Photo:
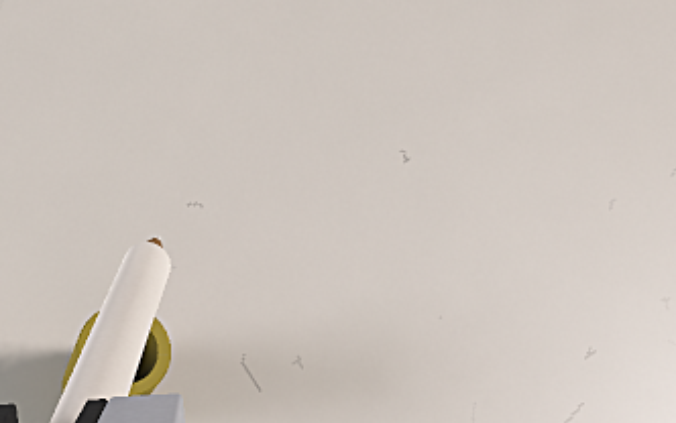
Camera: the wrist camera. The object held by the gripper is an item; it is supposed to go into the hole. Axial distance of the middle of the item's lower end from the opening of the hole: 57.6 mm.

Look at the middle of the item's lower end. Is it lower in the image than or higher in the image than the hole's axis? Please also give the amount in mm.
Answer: Higher, 7.4 mm

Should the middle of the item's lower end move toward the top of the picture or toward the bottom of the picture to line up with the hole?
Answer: Down

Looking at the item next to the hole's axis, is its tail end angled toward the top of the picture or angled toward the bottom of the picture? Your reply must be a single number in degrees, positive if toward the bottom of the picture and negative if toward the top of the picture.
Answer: 31

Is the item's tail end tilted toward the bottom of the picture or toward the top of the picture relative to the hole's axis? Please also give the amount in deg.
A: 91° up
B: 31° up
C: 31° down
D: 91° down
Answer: C

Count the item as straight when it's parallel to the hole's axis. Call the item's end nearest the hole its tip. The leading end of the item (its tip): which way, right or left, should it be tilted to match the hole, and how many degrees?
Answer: Left, 12°

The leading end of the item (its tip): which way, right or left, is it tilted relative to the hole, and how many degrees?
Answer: Right, 12°

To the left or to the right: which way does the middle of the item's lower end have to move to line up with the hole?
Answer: Right

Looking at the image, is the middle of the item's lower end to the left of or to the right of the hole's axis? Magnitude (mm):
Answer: Left, 1.0 mm

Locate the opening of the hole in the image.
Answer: (124, 350)

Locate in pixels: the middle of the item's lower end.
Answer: (157, 238)

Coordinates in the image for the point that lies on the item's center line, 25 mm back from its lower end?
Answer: (139, 285)

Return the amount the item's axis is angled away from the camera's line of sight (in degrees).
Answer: 17°

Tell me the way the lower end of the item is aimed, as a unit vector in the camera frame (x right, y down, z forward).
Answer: [0.01, -0.40, 0.92]

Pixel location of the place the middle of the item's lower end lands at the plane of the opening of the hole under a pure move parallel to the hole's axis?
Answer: (120, 313)

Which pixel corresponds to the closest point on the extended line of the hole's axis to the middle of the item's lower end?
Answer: (162, 283)
